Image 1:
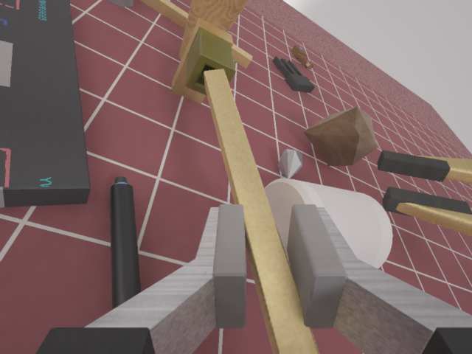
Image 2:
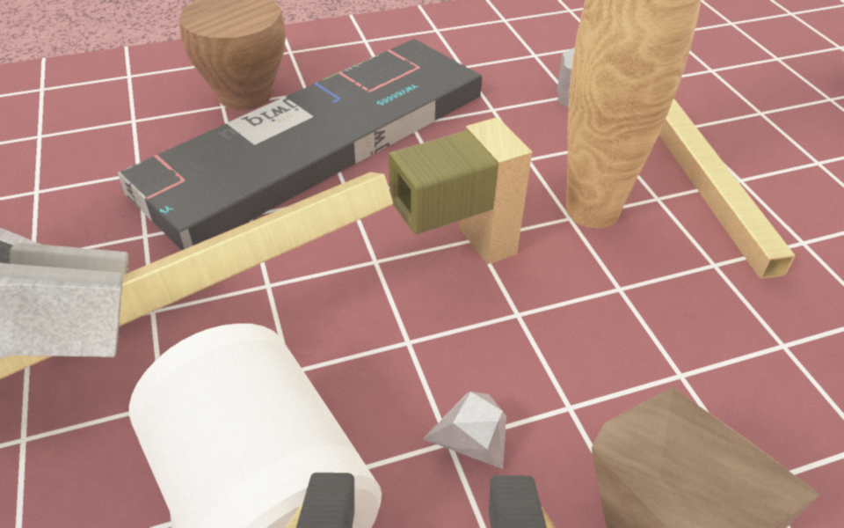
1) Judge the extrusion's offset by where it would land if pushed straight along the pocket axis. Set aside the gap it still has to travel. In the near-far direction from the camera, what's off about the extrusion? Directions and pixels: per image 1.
It's too near the camera.

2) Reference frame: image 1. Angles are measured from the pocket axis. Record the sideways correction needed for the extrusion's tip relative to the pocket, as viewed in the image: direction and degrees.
Right, 7.3°

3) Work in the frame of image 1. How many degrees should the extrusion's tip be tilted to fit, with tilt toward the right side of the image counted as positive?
7.3°

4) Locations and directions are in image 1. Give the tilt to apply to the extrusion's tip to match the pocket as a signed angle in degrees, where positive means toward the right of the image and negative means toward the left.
+7.3°

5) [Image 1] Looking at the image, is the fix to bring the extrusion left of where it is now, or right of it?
The fix is to bring it left.

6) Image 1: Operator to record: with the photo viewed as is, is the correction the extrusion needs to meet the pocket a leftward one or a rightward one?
Leftward

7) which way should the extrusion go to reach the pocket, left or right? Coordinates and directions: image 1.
left

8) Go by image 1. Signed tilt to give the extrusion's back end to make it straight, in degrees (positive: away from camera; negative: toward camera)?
-4.5°

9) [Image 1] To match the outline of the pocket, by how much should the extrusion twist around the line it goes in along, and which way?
Clockwise, 29.4°.

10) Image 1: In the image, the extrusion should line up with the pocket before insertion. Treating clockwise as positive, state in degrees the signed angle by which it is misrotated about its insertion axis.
-29.4°

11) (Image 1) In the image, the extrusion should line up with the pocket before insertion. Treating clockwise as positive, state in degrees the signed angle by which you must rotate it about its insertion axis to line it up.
+29.4°
